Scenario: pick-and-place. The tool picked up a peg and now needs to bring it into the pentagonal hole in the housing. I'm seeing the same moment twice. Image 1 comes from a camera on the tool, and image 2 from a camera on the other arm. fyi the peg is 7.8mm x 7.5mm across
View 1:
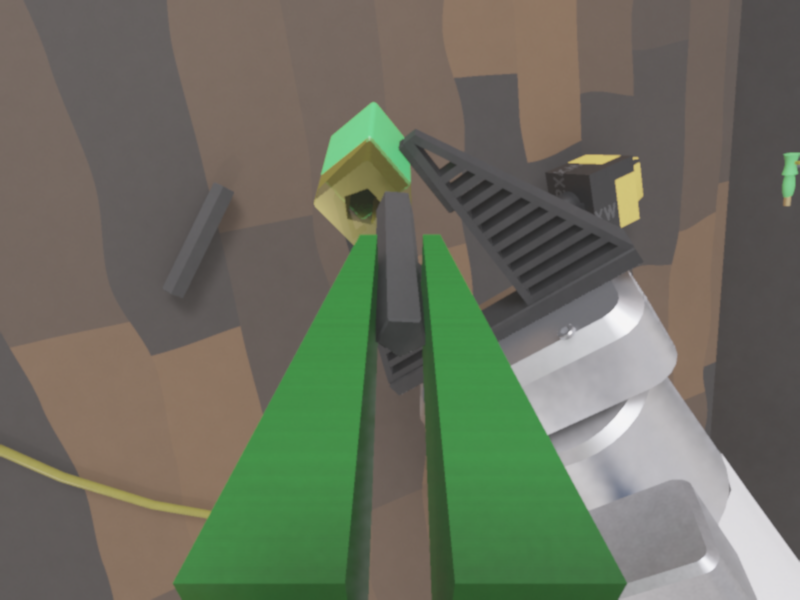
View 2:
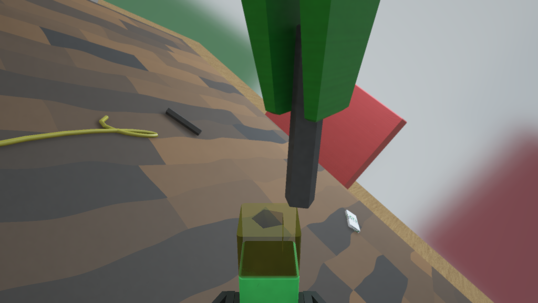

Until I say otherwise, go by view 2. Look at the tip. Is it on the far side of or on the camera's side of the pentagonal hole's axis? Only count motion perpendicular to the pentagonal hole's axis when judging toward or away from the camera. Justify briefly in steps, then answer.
View 2: tip at (299, 201), pentagonal hole at (268, 218)
View 1: tip at (395, 206), pentagonal hole at (363, 207)
Let g be the gap along the axis, d the offset away from view 2's camera, and s the offset to the right in view 2
s ≈ 8.1 mm
In view 2 it looks 4.3 mm out along the axis: 0.83 g + 0.56 d - 0.03 s = 4.3
In view 1 it looks -1.1 mm out along the axis: 0.47 g - 0.64 d - 0.61 s = -1.1
Solving: g = 6.4 mm, d = -1.3 mm
Final answer: Camera's side
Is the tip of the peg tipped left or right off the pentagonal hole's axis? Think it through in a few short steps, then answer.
Tip at (299, 201)
20 mm back along its center line: (305, 129)
If it were straight, that would be at (302, 129)
The difference has a component of 3.4 px right
At about 4.2 px/mm, that's 3.4 / 4.2 = 0.8 mm
Its tail end leans asin(0.8 / 20) = 2° that way, so its tip points left
Final answer: Left
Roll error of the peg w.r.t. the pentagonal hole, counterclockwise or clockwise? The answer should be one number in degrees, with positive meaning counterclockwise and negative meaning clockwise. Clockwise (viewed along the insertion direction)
-26
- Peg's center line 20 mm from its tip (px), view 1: (397, 255)
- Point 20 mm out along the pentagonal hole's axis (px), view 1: (357, 255)
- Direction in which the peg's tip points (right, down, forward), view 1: [-0.03, -0.59, 0.81]
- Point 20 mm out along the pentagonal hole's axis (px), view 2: (268, 150)
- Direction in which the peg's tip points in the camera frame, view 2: [-0.04, 0.93, 0.37]
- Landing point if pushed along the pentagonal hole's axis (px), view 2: (298, 222)
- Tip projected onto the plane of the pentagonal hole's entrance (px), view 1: (395, 192)
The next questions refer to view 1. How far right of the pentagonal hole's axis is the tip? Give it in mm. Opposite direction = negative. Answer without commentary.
7.0
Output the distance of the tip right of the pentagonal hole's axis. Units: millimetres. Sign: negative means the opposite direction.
7.0
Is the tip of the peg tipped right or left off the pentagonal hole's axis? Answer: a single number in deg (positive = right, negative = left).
-2
